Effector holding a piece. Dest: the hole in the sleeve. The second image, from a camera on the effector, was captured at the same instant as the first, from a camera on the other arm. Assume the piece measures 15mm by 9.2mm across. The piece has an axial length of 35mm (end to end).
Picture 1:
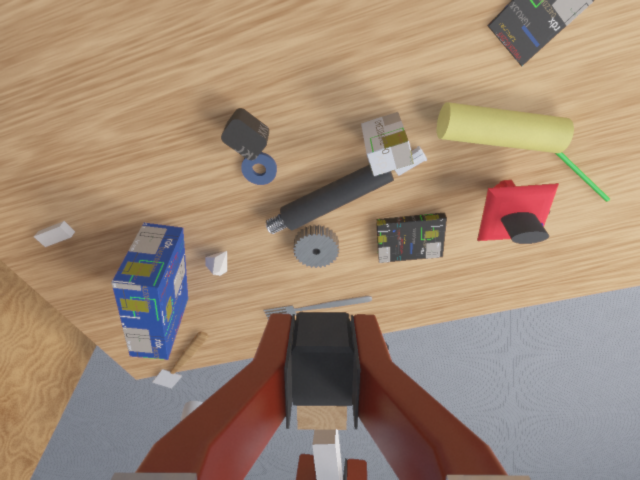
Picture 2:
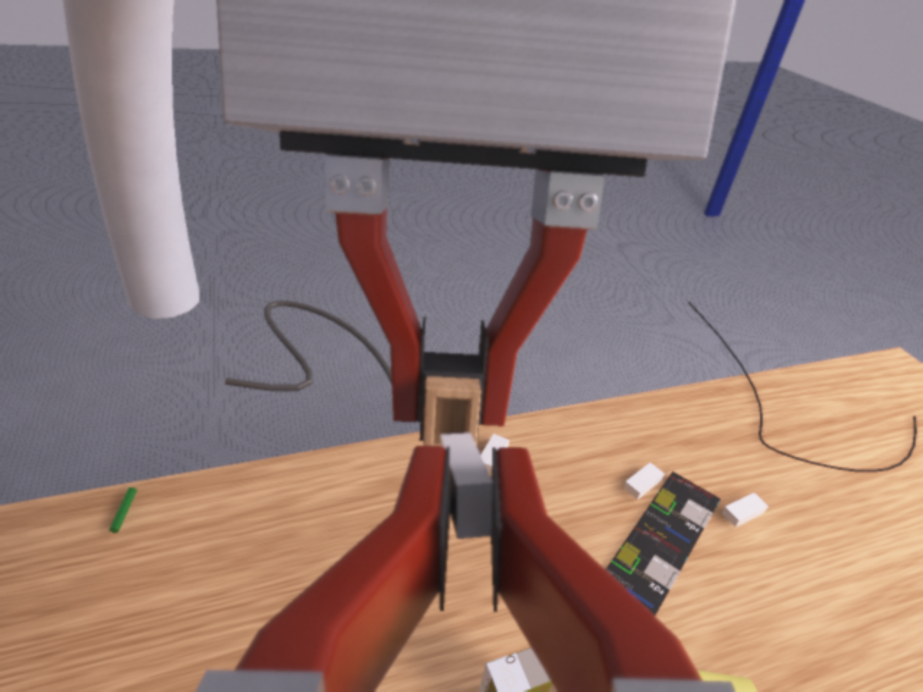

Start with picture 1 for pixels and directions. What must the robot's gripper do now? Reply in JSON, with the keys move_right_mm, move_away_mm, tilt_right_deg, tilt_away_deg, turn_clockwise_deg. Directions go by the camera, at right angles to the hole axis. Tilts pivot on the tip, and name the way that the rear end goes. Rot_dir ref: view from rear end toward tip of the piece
{"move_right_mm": -1.3, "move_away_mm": -4.1, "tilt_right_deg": -6, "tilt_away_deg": 5, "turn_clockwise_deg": 3}
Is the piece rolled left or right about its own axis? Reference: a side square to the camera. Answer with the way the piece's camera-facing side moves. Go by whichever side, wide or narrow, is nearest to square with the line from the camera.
Left
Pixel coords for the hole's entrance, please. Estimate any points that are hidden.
(322, 407)
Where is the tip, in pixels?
(324, 431)
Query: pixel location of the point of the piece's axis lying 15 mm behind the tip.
(328, 461)
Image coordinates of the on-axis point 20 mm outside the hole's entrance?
(321, 446)
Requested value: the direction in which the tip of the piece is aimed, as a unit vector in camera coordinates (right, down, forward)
[-0.10, -0.96, -0.25]
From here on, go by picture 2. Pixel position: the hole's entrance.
(451, 422)
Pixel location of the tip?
(455, 456)
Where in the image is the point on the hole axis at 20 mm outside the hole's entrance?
(452, 450)
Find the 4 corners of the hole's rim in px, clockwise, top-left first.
(436, 398), (469, 400), (466, 446), (433, 444)
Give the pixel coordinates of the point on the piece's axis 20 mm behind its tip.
(465, 485)
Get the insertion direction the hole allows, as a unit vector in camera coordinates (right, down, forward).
[-0.05, -0.31, 0.95]
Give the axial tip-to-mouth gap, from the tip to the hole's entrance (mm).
16.0
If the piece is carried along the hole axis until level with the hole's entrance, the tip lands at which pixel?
(454, 434)
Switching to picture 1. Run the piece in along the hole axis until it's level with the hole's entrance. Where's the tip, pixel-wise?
(325, 400)
